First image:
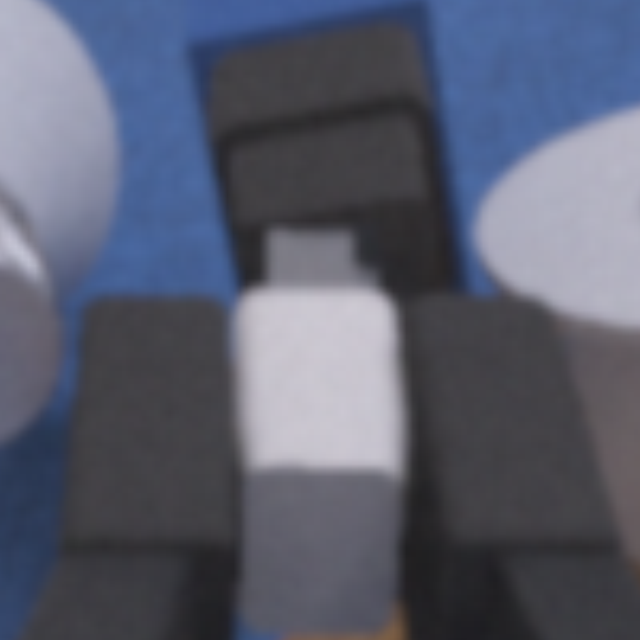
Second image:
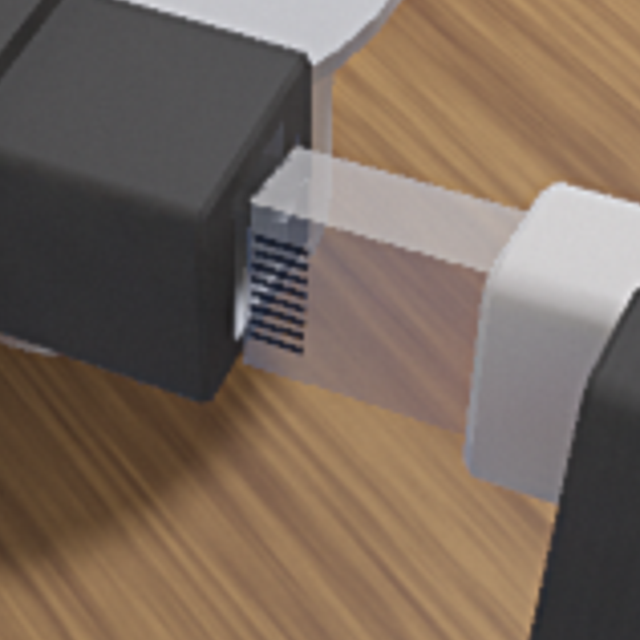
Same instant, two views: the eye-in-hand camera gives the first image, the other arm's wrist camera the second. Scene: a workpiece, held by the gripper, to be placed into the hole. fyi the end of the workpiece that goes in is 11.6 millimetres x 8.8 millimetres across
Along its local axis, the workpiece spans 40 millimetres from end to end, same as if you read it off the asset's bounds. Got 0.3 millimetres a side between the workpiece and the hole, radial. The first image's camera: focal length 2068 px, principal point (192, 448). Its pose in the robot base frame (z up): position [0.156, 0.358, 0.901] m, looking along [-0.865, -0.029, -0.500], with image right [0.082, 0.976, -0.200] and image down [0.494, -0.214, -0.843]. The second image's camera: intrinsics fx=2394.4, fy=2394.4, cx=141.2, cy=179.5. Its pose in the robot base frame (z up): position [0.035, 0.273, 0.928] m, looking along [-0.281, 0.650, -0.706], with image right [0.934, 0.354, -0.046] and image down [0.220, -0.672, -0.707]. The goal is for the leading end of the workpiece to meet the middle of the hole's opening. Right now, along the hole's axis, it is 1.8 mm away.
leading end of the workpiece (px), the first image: (308, 296)
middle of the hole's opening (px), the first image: (344, 296)
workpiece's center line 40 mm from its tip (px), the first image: (319, 552)
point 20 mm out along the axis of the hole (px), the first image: (358, 416)
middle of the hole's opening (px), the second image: (260, 230)
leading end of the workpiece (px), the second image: (267, 254)
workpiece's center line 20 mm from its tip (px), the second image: (590, 353)
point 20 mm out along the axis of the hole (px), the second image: (575, 331)
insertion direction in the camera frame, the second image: [-0.90, -0.28, 0.34]
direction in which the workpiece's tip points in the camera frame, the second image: [-0.89, -0.27, 0.37]
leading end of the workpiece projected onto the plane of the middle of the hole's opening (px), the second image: (240, 245)
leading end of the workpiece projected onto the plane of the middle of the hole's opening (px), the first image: (307, 286)
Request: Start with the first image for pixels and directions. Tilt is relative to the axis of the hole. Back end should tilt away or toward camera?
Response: away
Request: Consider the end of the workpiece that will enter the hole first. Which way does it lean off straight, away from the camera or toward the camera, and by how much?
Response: Away from the camera, 2°
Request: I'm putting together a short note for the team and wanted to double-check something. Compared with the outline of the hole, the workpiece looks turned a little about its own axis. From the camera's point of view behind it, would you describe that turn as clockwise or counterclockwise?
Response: Clockwise
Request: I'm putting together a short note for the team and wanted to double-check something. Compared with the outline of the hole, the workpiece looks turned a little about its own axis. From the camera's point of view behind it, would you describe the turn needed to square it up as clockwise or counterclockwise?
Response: Counterclockwise
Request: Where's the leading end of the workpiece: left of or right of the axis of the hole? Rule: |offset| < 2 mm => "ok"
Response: left
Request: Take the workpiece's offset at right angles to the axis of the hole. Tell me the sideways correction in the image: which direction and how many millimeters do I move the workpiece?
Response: Right, 3.0 mm
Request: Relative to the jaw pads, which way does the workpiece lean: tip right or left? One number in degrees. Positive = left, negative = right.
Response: -2
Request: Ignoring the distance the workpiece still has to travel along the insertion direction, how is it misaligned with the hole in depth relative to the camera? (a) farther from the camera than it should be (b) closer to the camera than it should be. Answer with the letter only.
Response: b
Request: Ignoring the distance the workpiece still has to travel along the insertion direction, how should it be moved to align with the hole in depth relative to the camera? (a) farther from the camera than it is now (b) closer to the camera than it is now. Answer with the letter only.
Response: a
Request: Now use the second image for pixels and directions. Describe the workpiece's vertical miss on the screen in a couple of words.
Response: Too far down
